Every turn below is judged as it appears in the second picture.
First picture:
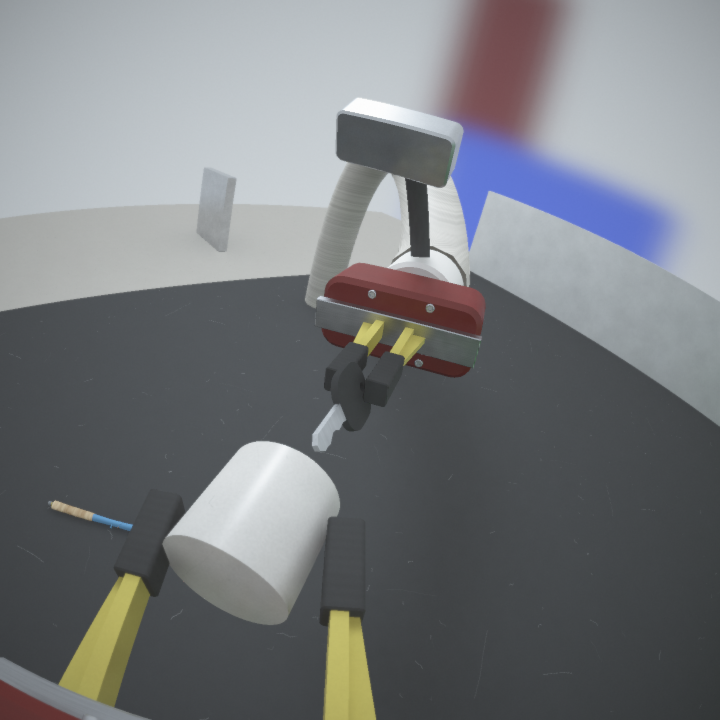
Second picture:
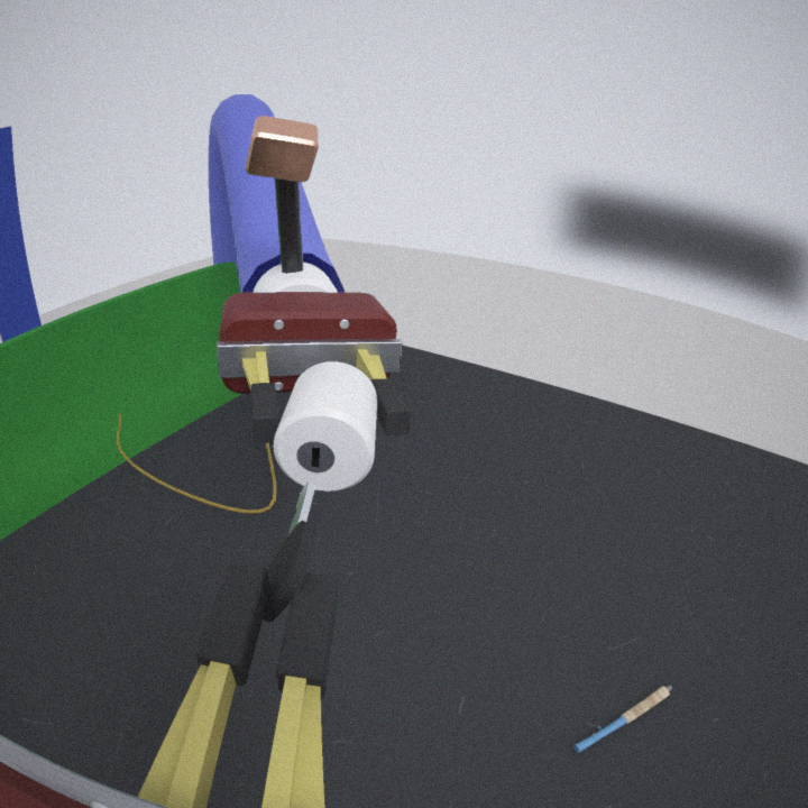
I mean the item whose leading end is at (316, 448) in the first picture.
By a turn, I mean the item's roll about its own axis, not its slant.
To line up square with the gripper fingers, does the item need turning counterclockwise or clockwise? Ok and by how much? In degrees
Counterclockwise, 27 degrees
